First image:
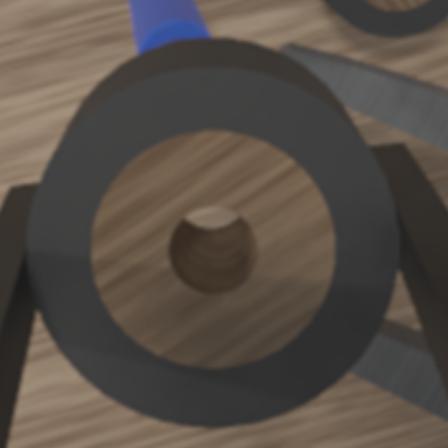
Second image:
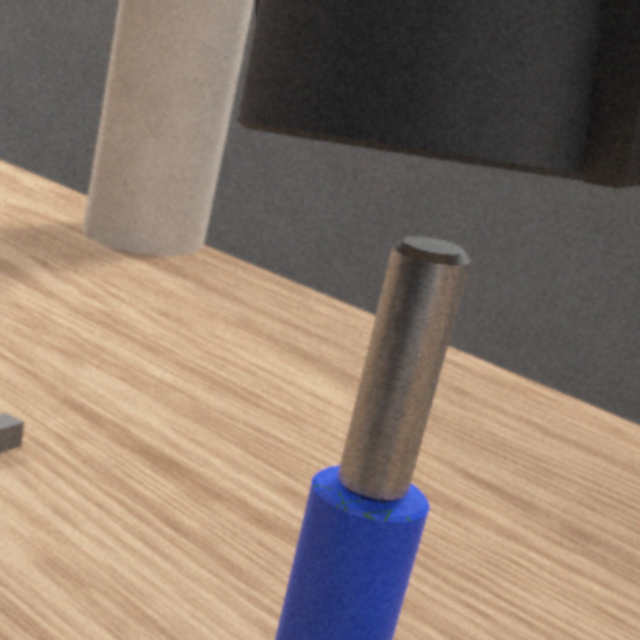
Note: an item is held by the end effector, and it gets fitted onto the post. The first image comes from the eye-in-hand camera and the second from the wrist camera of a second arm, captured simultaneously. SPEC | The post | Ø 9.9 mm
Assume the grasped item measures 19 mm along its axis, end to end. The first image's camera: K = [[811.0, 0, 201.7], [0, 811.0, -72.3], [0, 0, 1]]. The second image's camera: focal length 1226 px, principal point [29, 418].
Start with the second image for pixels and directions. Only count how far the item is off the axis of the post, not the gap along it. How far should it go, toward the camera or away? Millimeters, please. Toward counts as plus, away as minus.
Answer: -3.5 mm
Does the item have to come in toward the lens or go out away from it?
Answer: out
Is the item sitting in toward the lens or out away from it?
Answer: in
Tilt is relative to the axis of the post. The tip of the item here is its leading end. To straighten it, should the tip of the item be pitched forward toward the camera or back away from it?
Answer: The tip should be pitched back away from the camera.
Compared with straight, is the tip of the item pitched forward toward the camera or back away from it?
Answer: The tip is pitched forward toward the camera.
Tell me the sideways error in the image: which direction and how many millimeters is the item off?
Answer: Left, 3.3 mm
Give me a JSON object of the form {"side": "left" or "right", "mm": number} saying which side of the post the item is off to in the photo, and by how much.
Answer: {"side": "left", "mm": 3.3}
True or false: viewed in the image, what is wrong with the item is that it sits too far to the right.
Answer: False
